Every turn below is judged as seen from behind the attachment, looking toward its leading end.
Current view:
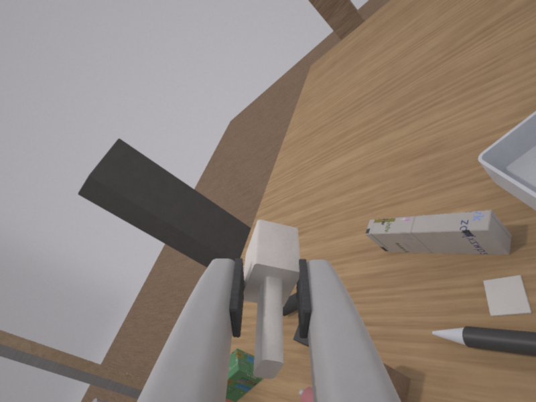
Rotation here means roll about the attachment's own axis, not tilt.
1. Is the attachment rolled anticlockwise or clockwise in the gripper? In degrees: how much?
Clockwise, 16°
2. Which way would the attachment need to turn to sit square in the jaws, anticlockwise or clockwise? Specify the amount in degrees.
Anticlockwise, 16°
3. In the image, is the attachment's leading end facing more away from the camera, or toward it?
Away
